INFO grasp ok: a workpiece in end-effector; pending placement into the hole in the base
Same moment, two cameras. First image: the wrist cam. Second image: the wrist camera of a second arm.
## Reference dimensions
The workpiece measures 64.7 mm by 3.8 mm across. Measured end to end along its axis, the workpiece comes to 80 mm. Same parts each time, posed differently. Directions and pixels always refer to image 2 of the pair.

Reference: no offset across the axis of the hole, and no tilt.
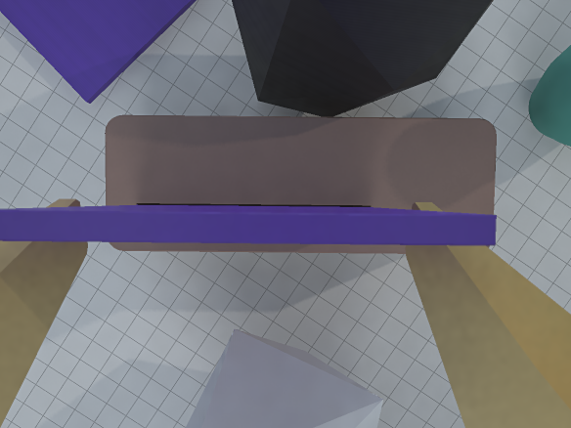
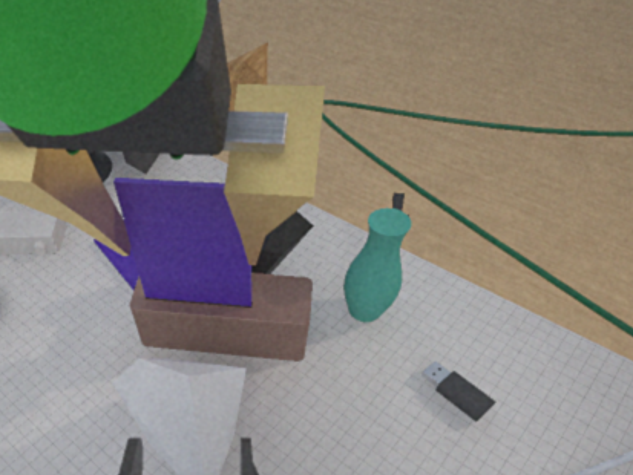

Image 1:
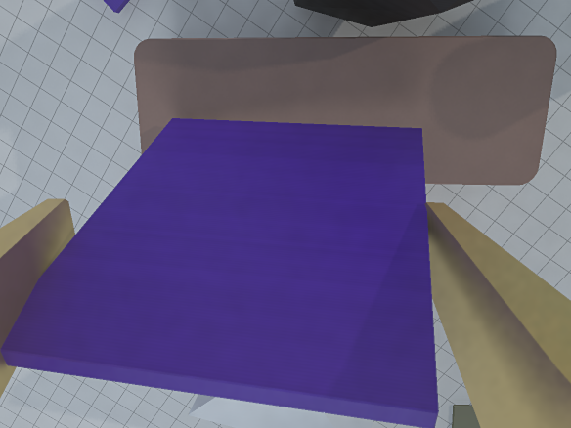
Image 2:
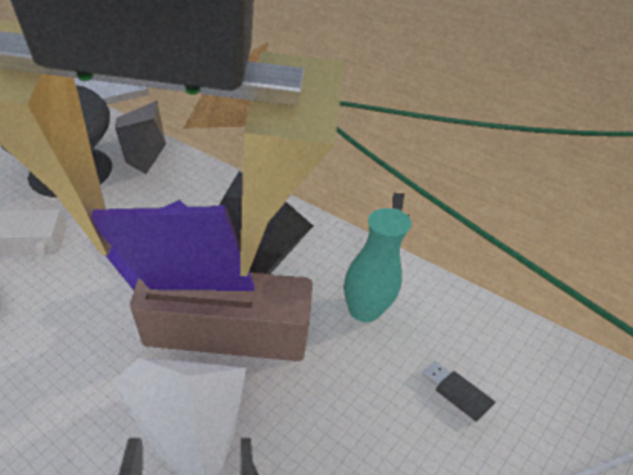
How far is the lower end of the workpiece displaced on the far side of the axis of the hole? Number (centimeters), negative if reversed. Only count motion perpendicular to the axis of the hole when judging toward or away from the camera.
0.35

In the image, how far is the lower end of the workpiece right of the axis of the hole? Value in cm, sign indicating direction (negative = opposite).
0.27

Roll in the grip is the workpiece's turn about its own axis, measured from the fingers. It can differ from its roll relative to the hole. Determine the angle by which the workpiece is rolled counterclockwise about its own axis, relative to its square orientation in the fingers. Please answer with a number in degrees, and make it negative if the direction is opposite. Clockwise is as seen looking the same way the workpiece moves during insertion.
3

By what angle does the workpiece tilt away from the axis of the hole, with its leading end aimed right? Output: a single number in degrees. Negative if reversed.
12
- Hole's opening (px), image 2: (198, 300)
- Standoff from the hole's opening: 0.70 cm

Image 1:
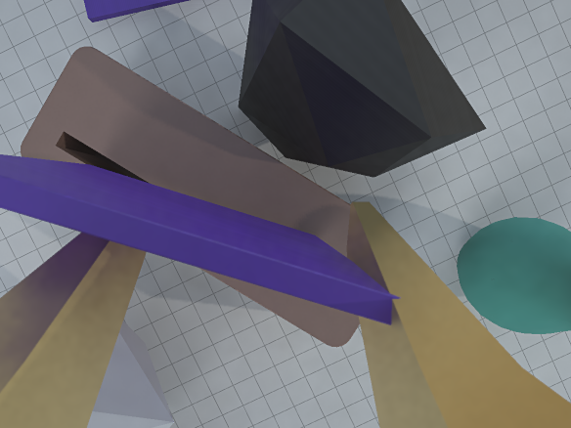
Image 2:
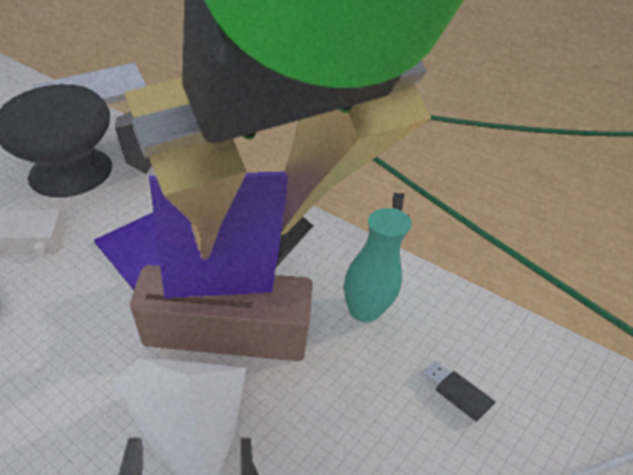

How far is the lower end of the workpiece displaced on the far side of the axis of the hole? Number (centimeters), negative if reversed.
0.13

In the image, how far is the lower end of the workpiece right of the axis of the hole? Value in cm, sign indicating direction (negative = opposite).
1.25

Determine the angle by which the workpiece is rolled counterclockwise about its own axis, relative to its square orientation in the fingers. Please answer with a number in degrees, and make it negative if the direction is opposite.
-17

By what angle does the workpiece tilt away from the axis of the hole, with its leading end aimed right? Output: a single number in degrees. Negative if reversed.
-4
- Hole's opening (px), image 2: (198, 300)
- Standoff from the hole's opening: 0.30 cm

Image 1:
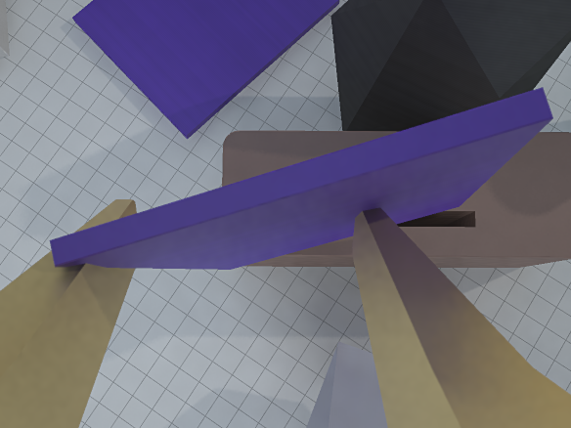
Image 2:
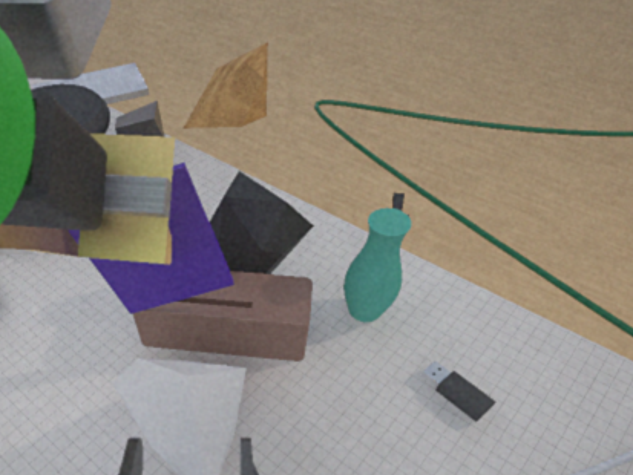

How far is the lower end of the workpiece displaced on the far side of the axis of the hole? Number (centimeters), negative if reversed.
-0.26

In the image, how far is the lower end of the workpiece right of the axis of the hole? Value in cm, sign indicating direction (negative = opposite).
-0.97

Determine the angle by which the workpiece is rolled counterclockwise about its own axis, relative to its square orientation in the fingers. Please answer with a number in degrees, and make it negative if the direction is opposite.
15

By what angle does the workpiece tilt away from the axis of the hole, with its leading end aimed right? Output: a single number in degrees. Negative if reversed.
14
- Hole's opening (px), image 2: (198, 300)
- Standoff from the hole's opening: 0.77 cm

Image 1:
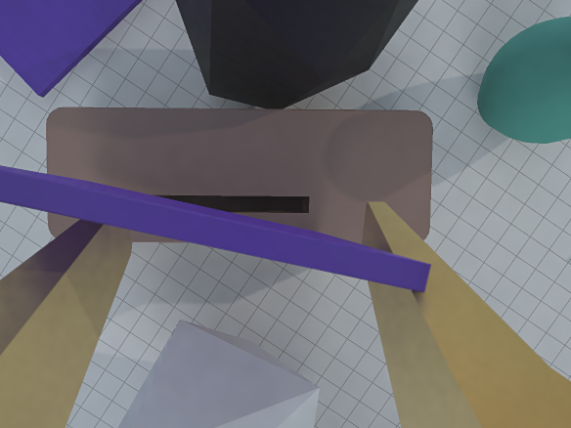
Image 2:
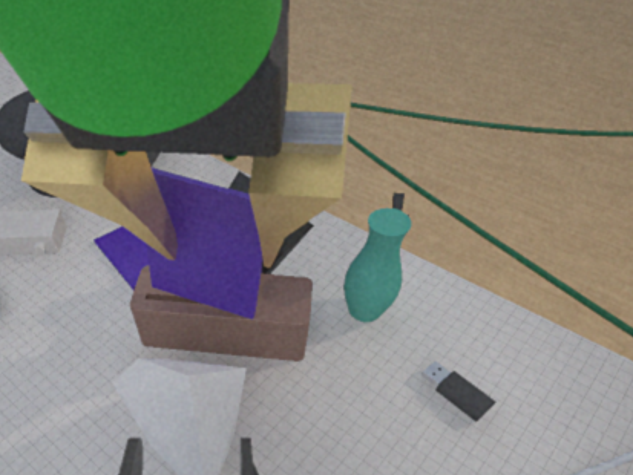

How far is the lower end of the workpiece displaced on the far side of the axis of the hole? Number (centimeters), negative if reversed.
-0.36

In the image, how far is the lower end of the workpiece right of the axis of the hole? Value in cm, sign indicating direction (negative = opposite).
0.26

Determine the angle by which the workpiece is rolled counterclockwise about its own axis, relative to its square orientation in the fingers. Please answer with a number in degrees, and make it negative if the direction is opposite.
-12

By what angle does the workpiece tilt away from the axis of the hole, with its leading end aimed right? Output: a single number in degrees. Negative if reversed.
-5
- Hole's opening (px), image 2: (198, 300)
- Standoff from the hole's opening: 0.30 cm
